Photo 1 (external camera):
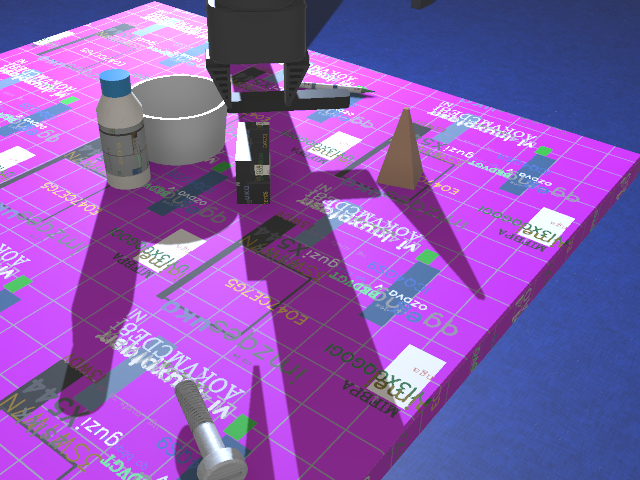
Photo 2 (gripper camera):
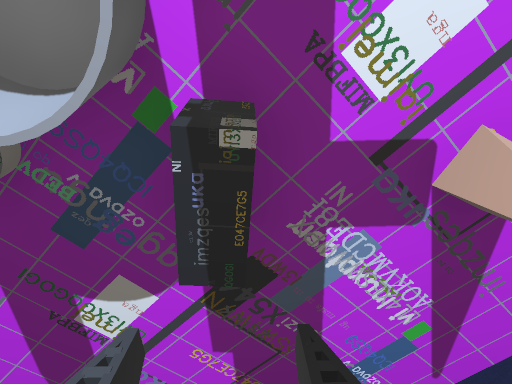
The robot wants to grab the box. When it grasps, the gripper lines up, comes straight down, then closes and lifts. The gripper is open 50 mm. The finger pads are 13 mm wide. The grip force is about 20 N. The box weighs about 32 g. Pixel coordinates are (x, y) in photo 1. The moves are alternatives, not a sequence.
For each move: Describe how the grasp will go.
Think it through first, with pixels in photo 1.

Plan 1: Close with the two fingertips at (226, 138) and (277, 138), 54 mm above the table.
Way in: clear.
Between the pads: nothing. They close 5 mm short of it.
Answer: The fingers miss it, and close on air.

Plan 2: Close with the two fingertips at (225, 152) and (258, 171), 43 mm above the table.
Way in: clear.
The fingers overlap it by 5 mm from their tips.
They meet a corner or a slope.
That's too steep for friction to hold.
Answer: It slips out as the fingers close.

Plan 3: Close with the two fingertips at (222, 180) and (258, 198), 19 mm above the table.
Way in: clear.
The fingers overlap it by 30 mm from their tips.
They meet a corner or a slope.
That's too steep for friction to hold.
Answer: It slips out as the fingers close.

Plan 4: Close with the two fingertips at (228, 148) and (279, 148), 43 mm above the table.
Way in: clear.
The fingers overlap it by 6 mm from their tips.
Width at the pads: 32 mm
Once gripped, the pads press on it head-on.
Weight: about 32 g
Center of mass: (253, 162), 5 mm horizontally from the middle of where it's gripped
The pads can hold that.
Answer: It's held firmly, and lifts cleanly.

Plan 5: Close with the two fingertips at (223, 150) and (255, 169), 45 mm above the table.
Way in: clear.
The fingers overlap it by 4 mm from their tips.
They meet a corner or a slope.
That's too steep for friction to hold.
Answer: It slips out as the fingers close.

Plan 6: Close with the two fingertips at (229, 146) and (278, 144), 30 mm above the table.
Way in: clear.
The fingers overlap it by 18 mm from their tips.
Width at the pads: 33 mm
Once gripped, the pads press on it head-on.
Weight: about 32 g
Center of mass: (253, 162), 23 mm horizontally from the middle of where it's gripped
The pads can hold that.
Answer: It's held firmly, and lifts cleanly.
